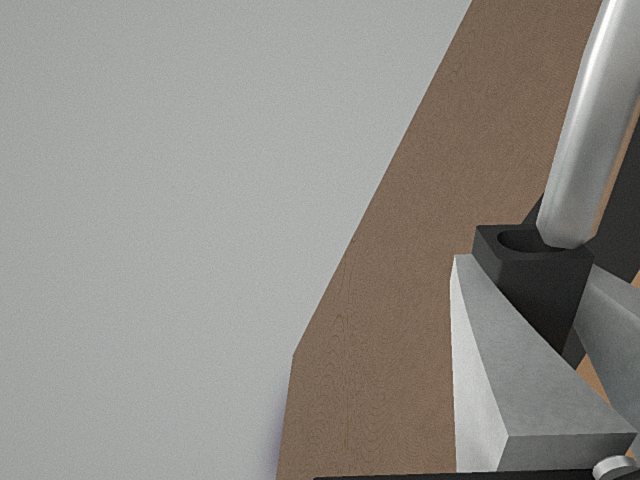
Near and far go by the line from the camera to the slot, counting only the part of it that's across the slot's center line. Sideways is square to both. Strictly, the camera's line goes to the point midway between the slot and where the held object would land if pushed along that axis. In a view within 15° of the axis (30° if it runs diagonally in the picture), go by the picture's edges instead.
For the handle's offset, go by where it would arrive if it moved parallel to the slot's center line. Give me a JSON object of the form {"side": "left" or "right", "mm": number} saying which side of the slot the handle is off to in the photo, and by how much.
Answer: {"side": "right", "mm": 6.0}

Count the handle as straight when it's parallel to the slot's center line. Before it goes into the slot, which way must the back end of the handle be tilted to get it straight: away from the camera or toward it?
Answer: The back end must be tilted 2° away from the camera.

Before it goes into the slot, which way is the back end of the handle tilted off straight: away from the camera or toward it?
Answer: The back end is tilted 2° toward the camera.

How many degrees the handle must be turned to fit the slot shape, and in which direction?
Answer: 17° counterclockwise

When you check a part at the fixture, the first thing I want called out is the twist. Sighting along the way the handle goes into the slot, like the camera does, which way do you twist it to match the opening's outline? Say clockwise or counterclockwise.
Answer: counterclockwise
